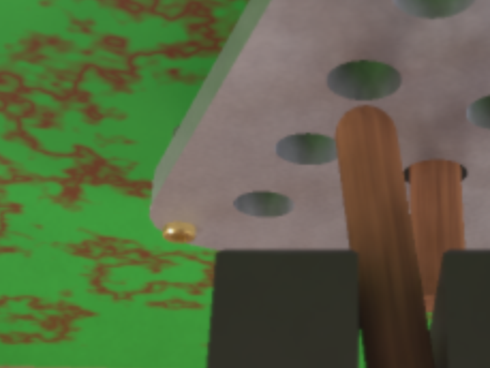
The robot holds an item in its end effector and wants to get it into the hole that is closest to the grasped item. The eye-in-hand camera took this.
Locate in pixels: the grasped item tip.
(362, 109)
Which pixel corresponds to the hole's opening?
(364, 81)
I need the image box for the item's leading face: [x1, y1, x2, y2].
[348, 102, 375, 115]
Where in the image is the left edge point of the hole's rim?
(326, 81)
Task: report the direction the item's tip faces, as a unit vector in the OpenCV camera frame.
[-0.13, -0.87, 0.47]
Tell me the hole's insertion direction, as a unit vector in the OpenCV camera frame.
[0.00, -0.84, 0.54]
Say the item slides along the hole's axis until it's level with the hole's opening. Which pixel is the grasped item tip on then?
(362, 82)
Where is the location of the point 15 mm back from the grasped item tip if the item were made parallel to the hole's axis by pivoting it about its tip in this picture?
(362, 240)
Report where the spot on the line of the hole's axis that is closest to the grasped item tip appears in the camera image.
(364, 108)
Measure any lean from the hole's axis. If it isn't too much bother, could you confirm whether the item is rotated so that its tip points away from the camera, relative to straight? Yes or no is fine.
No
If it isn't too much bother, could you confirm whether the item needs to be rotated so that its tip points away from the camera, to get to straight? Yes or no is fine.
Yes
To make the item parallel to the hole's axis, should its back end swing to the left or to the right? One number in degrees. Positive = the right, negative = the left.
-7.5
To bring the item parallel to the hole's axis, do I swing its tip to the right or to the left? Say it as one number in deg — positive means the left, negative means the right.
-7.5
